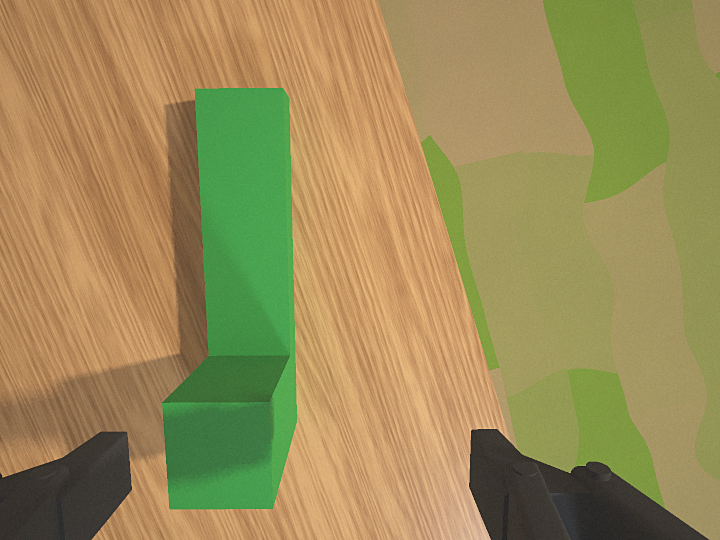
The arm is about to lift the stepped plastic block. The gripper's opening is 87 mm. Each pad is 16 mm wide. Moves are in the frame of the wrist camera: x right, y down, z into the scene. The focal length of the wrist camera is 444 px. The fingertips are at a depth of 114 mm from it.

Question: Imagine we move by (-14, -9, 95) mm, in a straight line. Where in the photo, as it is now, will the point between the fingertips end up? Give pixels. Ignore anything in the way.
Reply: (296, 355)

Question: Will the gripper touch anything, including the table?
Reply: Yes.

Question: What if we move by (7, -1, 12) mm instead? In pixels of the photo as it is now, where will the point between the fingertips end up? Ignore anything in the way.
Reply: (330, 438)

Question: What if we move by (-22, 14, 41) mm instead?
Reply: (253, 450)

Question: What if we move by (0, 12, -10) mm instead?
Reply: (294, 529)

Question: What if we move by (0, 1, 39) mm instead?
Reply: (315, 415)

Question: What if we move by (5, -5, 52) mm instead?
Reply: (331, 386)
